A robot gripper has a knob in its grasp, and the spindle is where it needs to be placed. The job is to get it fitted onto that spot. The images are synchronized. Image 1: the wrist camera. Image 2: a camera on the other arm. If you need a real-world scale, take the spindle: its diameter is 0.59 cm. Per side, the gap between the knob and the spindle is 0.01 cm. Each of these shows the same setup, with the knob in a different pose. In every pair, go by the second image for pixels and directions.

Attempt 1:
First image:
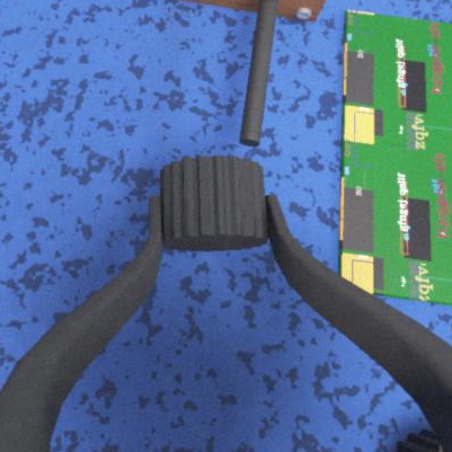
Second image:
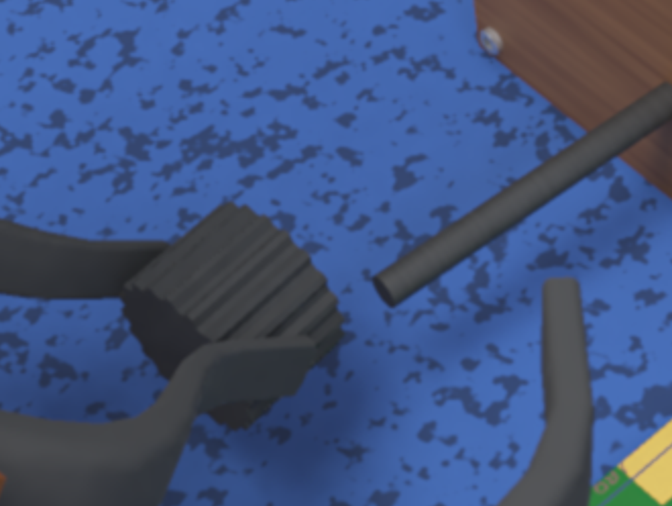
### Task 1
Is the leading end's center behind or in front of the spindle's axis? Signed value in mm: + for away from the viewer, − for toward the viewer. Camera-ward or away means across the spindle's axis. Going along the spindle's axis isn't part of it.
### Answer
2
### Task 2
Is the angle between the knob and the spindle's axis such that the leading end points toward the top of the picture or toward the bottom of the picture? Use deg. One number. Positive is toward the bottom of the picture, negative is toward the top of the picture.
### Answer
-8

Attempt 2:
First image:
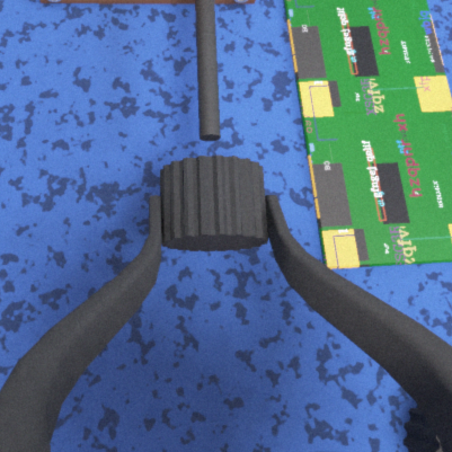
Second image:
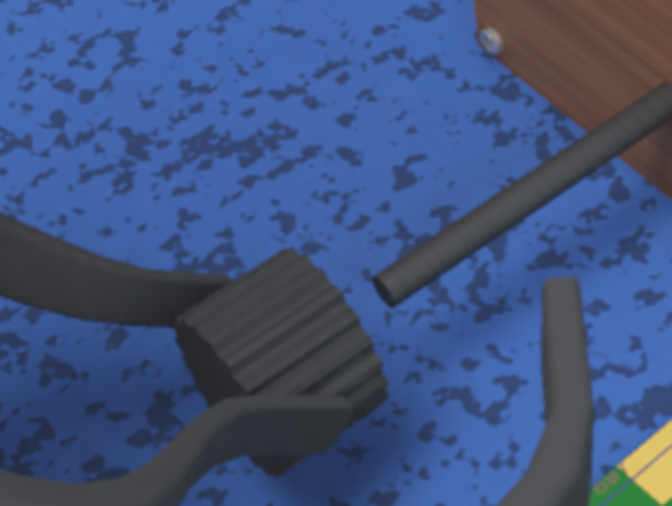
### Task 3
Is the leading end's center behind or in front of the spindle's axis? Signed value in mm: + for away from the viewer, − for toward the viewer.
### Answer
0
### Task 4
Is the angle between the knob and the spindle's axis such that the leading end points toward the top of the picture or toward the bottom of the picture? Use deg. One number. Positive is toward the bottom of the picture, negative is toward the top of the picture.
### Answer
0

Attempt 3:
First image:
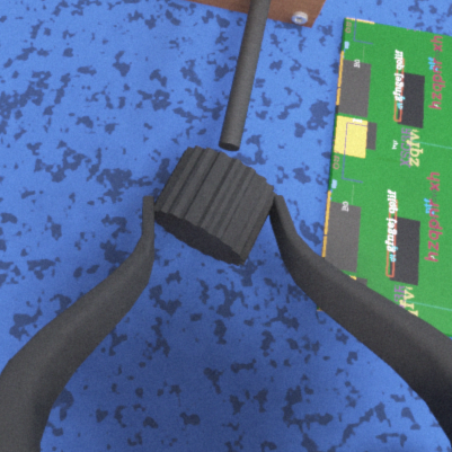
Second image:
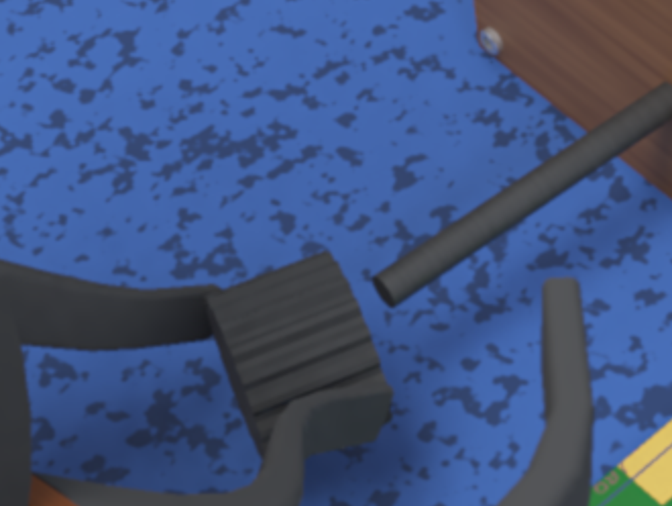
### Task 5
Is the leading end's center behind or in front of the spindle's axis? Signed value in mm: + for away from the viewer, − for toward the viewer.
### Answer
1
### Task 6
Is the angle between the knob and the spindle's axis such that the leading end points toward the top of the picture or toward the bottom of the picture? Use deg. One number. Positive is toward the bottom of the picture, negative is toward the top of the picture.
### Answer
13

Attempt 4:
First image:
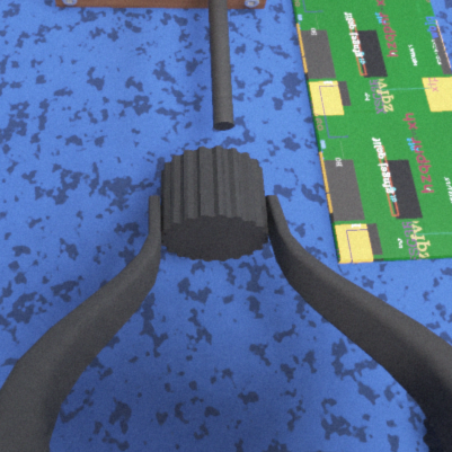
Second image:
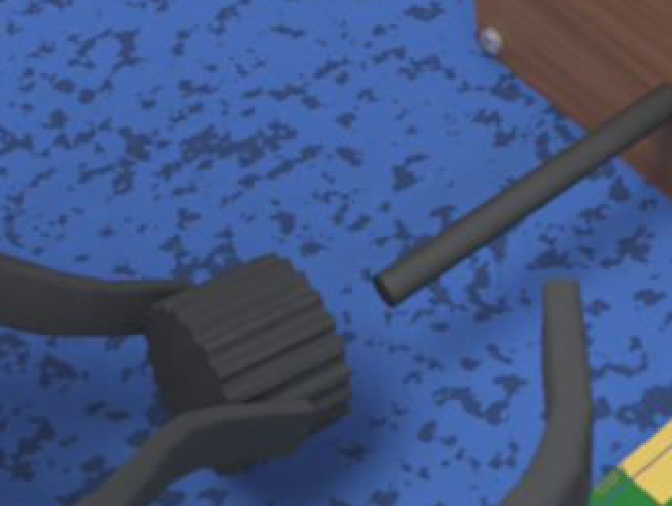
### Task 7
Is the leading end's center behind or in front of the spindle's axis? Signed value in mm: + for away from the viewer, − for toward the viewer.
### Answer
4
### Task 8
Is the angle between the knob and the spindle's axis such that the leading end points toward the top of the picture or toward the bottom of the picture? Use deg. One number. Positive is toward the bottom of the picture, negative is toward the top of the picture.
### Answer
8
